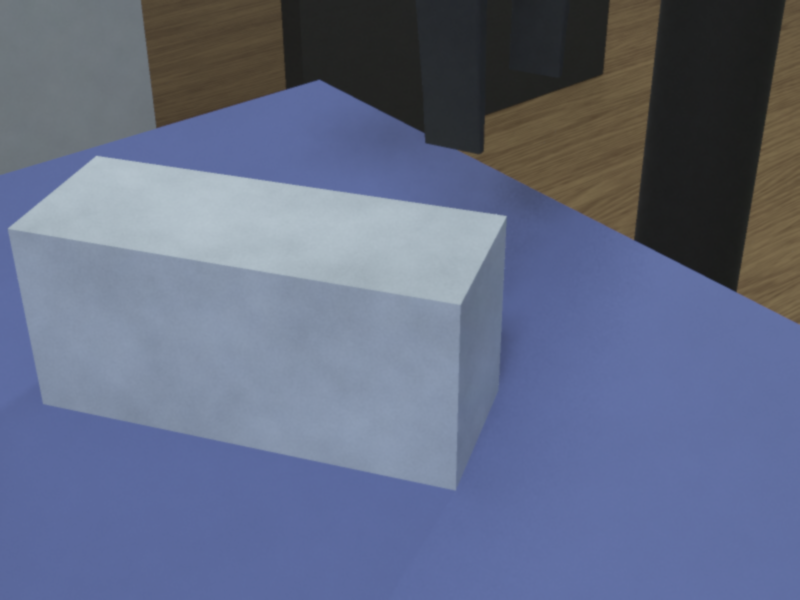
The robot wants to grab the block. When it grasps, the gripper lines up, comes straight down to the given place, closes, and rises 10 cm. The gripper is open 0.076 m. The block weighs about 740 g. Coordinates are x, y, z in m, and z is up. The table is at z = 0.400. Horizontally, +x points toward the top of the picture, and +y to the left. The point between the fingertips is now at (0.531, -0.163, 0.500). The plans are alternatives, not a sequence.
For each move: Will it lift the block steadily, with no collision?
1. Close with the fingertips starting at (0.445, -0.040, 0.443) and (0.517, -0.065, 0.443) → Yes.
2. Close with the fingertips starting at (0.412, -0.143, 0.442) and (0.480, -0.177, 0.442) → No.
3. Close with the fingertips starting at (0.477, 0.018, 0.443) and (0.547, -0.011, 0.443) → No.
